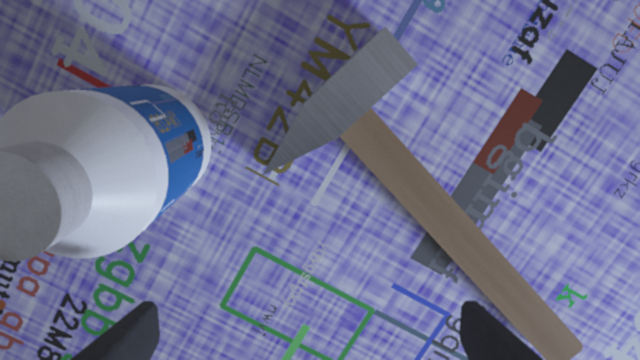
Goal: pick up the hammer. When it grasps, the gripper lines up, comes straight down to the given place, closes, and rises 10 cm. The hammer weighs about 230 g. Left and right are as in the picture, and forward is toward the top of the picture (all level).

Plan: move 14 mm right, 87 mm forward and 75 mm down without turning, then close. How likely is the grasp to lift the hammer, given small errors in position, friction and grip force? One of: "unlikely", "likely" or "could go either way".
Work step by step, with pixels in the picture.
Open fingertips: (236, 40) and (455, 40)
Their height above the table: 13 mm
Way in: clear.
The fingers overlap it by 8 mm from their tips.
They meet a corner or a slope.
That's too steep for friction to hold.
Answer: unlikely

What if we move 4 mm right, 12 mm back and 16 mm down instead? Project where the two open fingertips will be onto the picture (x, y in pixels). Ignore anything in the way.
(187, 328) and (454, 327)

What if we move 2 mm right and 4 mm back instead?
(165, 333) and (464, 332)

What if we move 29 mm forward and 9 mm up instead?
(139, 243) and (477, 242)

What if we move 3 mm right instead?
(168, 322) and (469, 321)
